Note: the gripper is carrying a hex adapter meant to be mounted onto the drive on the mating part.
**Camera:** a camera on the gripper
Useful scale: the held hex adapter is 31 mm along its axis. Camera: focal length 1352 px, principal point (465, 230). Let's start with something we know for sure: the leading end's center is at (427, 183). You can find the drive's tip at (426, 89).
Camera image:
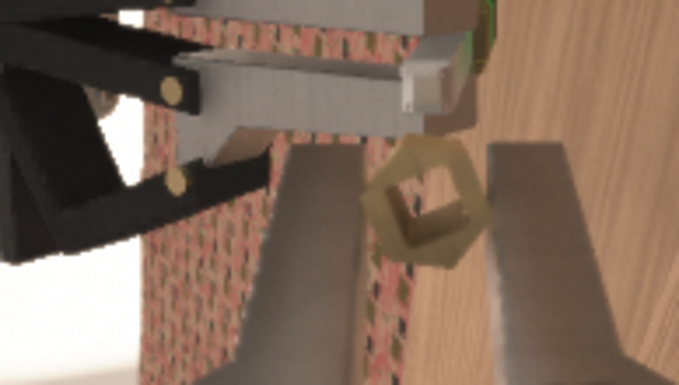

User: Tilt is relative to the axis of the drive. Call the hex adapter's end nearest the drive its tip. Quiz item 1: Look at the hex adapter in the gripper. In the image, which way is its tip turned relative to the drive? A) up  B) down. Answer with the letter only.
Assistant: B
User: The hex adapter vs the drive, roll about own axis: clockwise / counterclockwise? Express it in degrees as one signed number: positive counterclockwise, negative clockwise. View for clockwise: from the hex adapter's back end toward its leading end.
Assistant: 22
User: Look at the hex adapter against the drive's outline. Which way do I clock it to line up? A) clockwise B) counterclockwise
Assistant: A
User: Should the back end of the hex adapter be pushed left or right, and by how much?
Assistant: Left, 5°
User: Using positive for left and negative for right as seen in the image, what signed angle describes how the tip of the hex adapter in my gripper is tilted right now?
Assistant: 5°
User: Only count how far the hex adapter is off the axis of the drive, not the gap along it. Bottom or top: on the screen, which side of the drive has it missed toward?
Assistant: bottom
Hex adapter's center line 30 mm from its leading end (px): (427, 206)
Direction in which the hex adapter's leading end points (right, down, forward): [-0.03, -0.11, 0.99]
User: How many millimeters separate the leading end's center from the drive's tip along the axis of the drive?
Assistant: Hard to tell from nearly end-on: roughly 0 to 8 mm. A side view would help.
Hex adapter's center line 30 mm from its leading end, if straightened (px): (402, 245)
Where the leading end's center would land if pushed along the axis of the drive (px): (427, 181)
